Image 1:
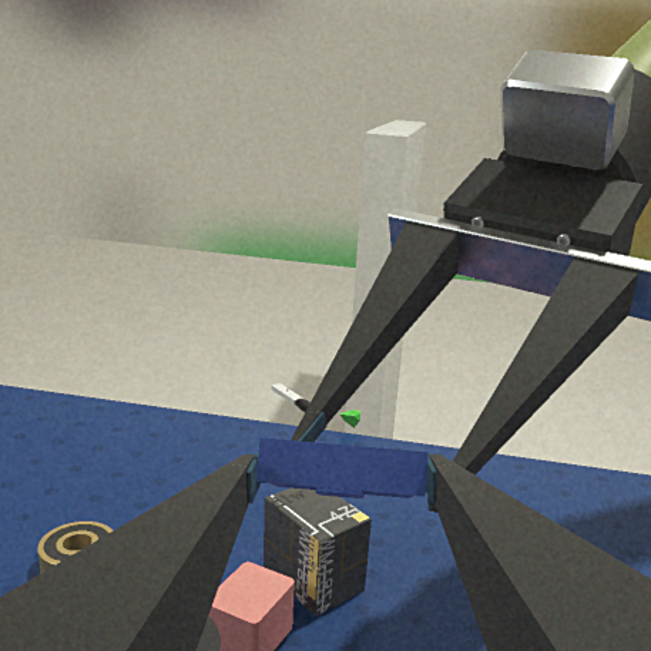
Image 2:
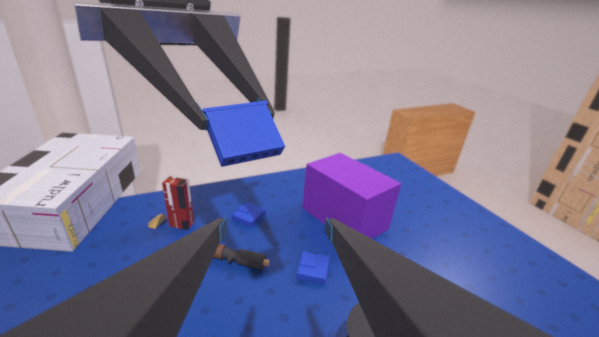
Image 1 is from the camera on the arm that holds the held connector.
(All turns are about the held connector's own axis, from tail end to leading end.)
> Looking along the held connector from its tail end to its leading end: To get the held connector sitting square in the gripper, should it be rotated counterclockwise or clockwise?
Counterclockwise

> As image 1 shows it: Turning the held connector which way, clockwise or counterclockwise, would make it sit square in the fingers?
Counterclockwise

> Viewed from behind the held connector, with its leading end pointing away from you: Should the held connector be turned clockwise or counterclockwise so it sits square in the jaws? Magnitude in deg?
Counterclockwise, 5 degrees

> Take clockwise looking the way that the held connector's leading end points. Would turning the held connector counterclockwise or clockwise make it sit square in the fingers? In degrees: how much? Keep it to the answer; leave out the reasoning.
Counterclockwise, 5 degrees
